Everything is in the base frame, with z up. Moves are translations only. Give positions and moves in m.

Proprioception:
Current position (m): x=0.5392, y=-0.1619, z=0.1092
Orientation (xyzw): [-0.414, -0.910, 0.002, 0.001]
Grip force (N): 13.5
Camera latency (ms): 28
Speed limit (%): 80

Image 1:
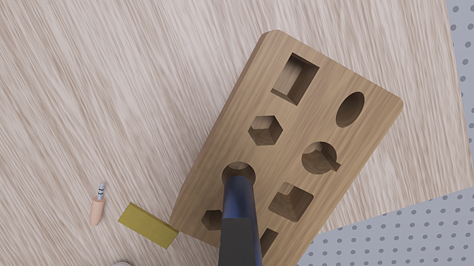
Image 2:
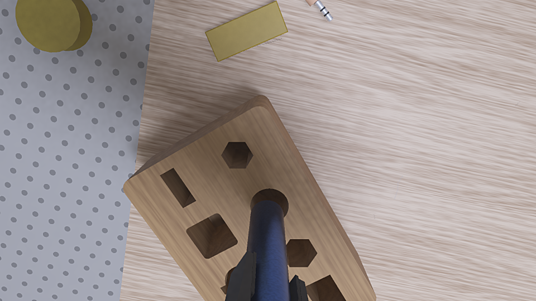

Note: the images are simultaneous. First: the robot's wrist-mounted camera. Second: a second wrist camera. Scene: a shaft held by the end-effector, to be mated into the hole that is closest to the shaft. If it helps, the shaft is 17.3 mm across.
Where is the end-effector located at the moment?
x=0.5392, y=-0.1619, z=0.1092
